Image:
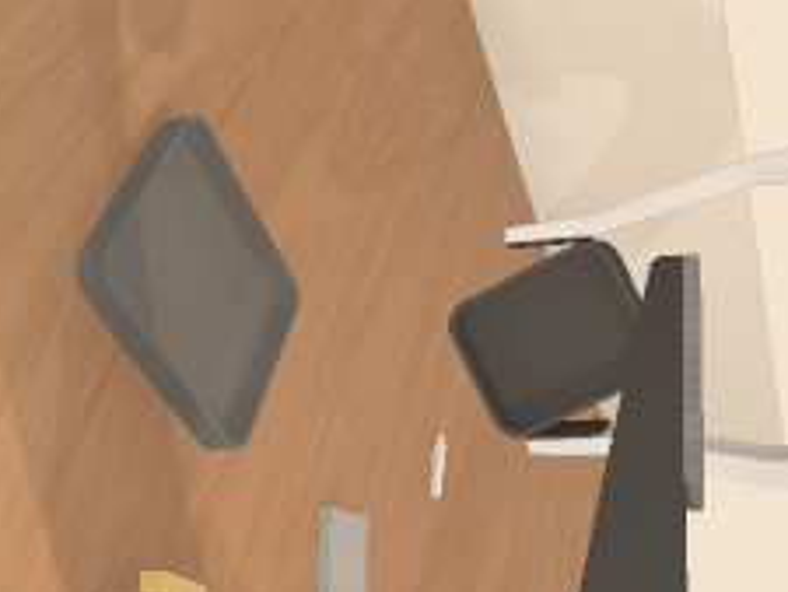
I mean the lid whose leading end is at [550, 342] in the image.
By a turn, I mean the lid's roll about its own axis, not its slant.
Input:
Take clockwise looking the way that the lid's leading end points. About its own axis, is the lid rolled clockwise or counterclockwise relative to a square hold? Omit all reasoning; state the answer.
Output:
Clockwise
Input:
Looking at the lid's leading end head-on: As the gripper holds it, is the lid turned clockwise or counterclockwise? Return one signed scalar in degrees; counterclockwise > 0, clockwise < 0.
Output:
21
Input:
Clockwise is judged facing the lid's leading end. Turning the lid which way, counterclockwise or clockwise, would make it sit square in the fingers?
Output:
Clockwise
